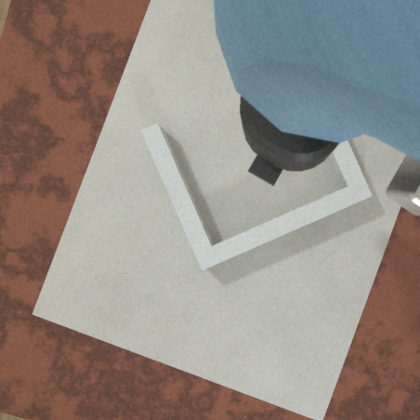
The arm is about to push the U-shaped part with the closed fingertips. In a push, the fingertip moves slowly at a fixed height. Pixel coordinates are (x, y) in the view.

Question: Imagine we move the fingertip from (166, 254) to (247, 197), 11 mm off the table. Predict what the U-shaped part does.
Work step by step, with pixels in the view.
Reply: In the view, it goes mostly right.
The center of mass is at (264, 184).
The push's line passes through the center of mass.
Pushing right, through the center of mass, slides it with almost no turn.
Answer: It slides along with almost no turn.
